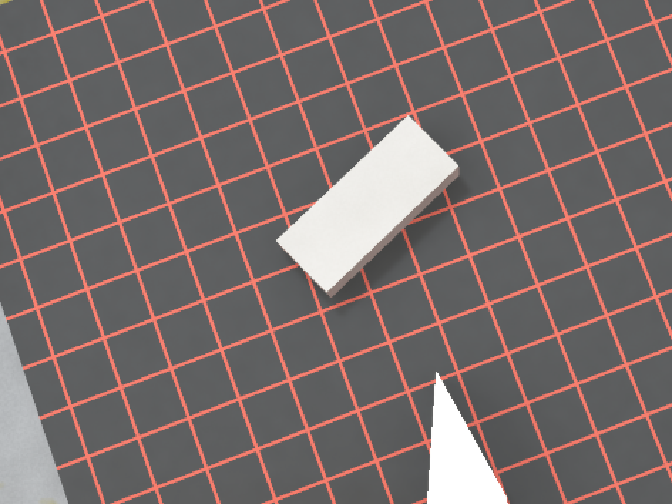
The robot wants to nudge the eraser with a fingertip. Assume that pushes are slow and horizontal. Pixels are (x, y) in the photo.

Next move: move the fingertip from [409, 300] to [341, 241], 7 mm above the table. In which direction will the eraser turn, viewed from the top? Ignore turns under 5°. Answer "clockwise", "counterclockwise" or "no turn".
clockwise
